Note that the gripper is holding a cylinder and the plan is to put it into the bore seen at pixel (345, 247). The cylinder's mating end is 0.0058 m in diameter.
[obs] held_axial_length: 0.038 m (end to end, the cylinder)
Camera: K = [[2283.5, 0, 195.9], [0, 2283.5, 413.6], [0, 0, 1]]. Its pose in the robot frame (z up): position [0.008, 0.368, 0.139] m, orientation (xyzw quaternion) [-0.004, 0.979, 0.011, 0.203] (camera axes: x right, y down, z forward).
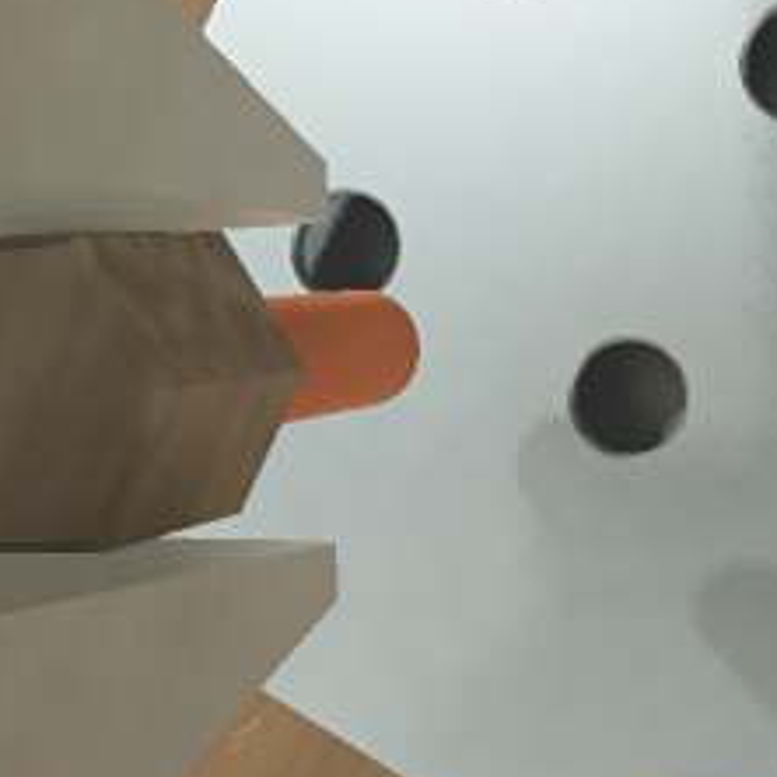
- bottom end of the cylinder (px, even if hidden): (369, 347)
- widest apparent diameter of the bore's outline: 110 px
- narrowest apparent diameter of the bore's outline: 102 px
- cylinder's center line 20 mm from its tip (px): (208, 369)
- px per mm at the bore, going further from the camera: 16.0
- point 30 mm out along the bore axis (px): (128, 218)
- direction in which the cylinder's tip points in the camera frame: [0.41, -0.07, 0.91]
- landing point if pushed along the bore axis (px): (473, 349)
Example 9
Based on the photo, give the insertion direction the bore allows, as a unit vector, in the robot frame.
[0.00, 0.00, -1.00]
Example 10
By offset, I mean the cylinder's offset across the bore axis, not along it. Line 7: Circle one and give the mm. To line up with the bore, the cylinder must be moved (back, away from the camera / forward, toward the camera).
Back, away from the camera, 8 mm
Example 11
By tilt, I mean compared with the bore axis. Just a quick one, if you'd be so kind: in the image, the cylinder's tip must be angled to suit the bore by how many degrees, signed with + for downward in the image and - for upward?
+3°
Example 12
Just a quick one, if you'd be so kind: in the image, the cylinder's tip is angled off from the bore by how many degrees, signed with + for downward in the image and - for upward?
-3°
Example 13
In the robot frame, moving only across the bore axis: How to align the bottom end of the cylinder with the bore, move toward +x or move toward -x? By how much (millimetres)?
8 mm +x
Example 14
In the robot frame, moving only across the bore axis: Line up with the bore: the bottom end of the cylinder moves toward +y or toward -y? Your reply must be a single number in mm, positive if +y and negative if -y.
-6
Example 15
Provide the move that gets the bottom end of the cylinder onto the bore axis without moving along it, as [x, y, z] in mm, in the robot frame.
[7.9, -6.0, 0.0]
